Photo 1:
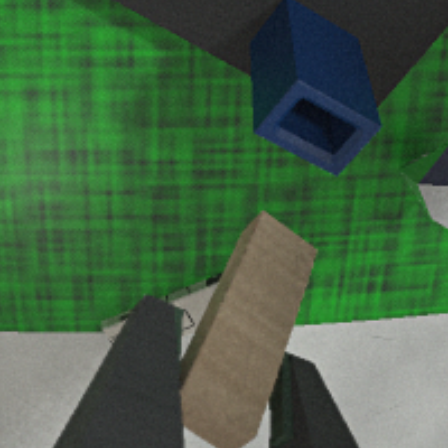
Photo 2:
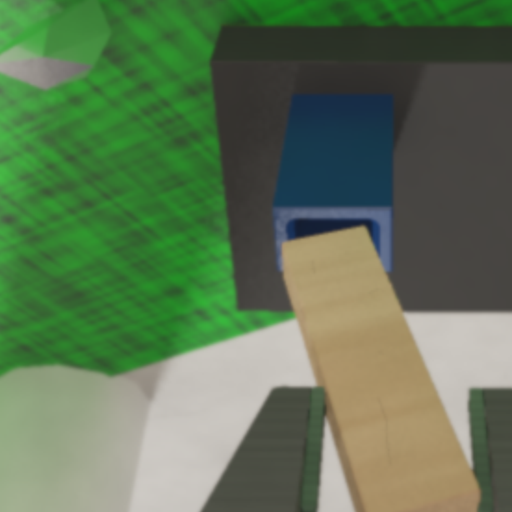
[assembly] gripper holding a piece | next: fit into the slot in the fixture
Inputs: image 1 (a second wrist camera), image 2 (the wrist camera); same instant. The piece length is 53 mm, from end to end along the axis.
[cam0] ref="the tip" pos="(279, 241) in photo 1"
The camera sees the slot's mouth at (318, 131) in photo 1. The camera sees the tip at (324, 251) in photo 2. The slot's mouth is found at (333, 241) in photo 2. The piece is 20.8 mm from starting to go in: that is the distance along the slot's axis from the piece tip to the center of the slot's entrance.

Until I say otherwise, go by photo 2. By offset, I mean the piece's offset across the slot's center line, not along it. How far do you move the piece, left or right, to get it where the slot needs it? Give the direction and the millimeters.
1.4 mm right
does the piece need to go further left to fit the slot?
no
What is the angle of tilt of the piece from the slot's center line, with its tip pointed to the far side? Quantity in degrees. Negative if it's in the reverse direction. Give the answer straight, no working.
3
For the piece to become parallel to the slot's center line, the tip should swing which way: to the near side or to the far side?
Near side
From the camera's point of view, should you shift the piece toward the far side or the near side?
The far side
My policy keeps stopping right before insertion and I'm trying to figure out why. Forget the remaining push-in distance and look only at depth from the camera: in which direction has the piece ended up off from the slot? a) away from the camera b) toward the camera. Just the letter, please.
b
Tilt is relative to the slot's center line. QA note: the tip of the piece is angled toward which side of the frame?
Left
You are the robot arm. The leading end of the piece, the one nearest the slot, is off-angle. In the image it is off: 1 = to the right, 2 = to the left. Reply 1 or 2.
2
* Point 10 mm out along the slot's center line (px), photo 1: (322, 158)
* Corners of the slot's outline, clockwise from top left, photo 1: (301, 100), (358, 132), (334, 159), (277, 129)
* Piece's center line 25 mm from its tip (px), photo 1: (250, 315)
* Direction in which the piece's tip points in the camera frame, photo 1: [0.28, -0.34, 0.90]
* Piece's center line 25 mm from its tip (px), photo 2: (364, 359)
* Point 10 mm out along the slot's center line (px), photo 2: (330, 277)
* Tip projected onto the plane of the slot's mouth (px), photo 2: (332, 176)
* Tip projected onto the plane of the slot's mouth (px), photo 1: (275, 178)
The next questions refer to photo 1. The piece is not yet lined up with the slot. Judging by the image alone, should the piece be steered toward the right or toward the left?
Toward the right
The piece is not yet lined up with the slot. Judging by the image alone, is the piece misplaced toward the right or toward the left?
Toward the left
